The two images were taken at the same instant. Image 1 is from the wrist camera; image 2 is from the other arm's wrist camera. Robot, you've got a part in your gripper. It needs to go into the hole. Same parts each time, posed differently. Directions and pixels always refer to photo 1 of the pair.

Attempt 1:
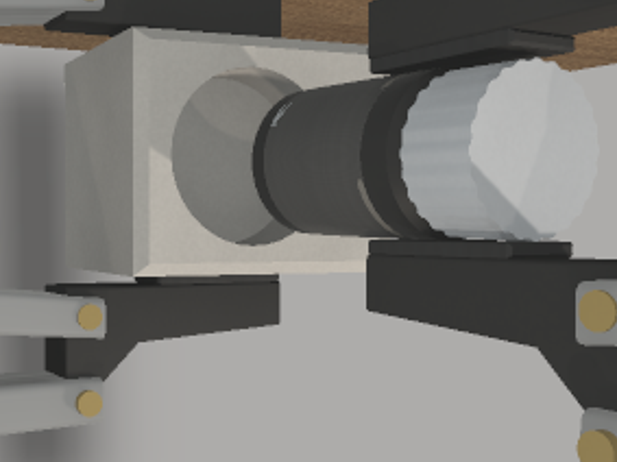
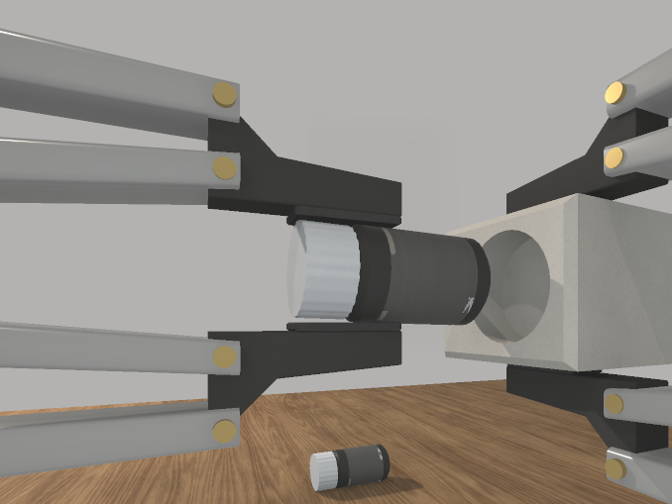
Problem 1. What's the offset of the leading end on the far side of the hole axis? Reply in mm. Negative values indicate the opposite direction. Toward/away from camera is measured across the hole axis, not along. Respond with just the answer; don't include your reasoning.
5.3

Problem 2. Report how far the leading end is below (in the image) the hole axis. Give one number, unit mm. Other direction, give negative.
2.2

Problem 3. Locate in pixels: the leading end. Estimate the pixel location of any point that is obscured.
(305, 162)

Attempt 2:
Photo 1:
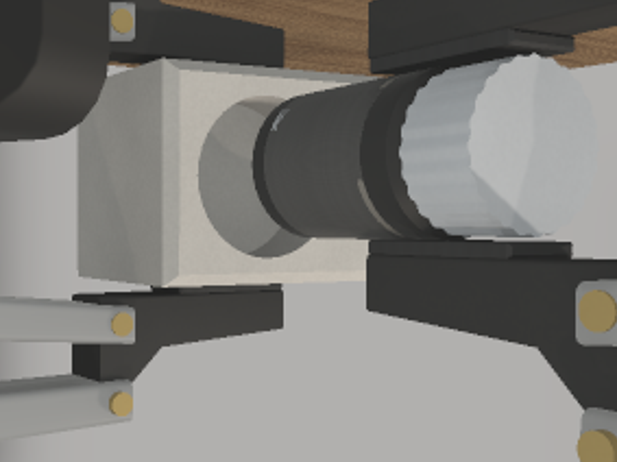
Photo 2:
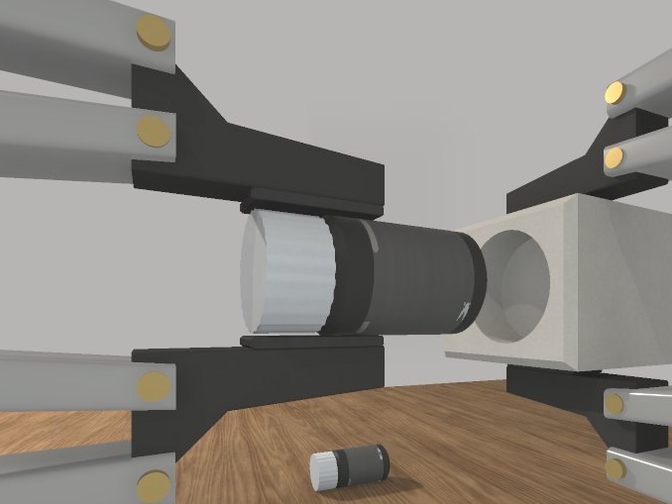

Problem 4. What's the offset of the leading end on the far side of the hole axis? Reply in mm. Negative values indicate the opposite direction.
-6.8

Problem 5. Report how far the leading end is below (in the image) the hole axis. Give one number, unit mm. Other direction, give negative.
-1.2

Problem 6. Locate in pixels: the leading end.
(305, 166)
